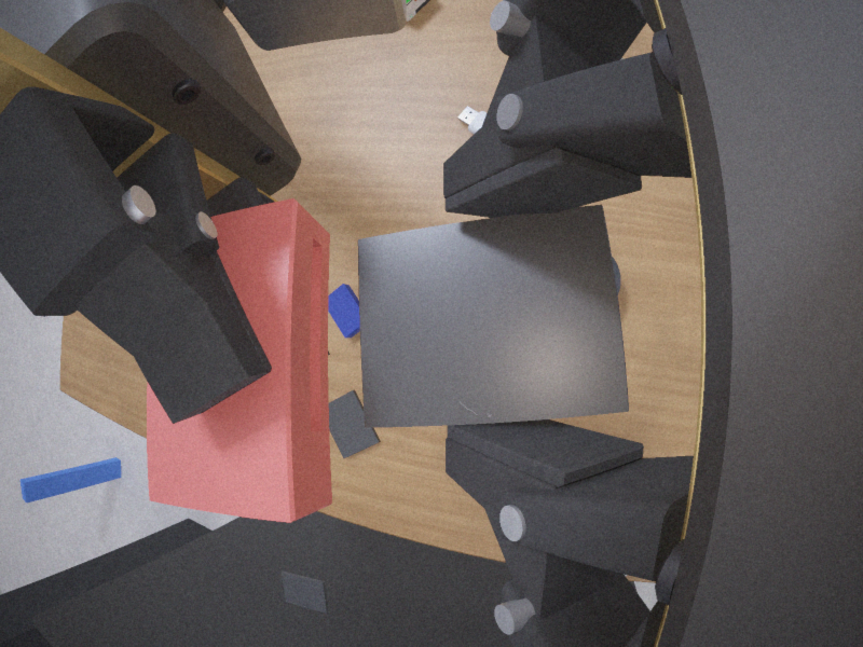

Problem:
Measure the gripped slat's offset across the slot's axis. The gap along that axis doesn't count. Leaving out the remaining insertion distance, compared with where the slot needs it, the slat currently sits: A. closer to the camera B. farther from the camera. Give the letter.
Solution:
B
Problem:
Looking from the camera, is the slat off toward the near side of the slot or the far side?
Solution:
Far side
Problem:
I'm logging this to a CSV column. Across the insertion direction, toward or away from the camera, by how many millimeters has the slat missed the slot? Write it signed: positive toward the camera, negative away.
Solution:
-3.7
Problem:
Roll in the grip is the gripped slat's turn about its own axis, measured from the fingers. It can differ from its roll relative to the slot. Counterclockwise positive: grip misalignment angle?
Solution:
-9°
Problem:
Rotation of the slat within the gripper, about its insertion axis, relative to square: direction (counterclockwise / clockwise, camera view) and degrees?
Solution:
clockwise, 9°
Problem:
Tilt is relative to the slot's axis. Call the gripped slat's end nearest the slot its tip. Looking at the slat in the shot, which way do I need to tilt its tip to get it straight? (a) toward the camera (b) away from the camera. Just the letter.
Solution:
a
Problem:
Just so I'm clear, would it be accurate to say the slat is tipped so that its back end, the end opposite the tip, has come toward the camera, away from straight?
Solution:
Yes
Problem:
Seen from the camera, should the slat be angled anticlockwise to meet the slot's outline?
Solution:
No
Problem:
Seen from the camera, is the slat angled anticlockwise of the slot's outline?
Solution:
Yes
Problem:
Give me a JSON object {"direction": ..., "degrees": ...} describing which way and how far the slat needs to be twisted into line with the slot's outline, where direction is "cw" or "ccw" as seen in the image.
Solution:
{"direction": "cw", "degrees": 3}
